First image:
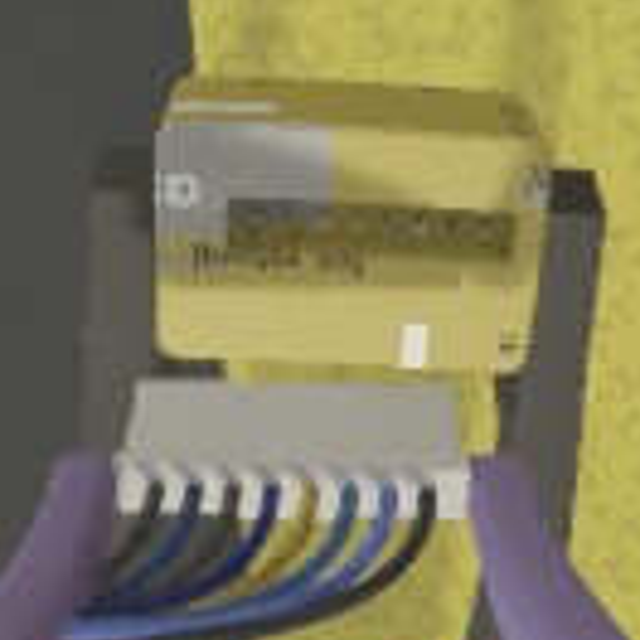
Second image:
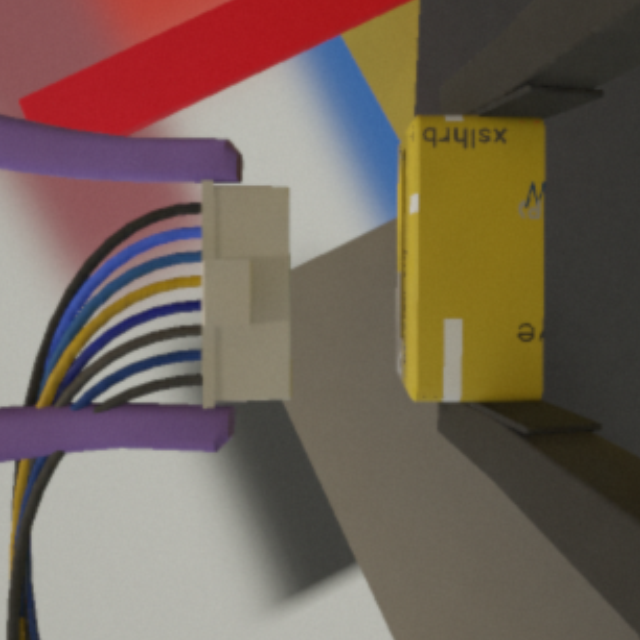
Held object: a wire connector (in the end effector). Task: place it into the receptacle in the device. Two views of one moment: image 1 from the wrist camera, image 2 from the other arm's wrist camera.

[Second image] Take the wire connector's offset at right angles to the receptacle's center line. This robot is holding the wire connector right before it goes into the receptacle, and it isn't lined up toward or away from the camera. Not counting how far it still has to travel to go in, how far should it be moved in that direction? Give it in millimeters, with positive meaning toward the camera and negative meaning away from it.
-13.5 mm
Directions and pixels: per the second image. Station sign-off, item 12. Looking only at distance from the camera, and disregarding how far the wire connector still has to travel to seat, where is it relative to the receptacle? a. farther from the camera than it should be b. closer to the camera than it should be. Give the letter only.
b
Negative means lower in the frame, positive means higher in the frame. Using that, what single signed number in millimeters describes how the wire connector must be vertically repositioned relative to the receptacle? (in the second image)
+9.0 mm
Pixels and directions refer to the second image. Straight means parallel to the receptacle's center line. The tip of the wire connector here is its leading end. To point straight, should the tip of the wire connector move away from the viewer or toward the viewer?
toward
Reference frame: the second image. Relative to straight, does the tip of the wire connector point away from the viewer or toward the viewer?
away
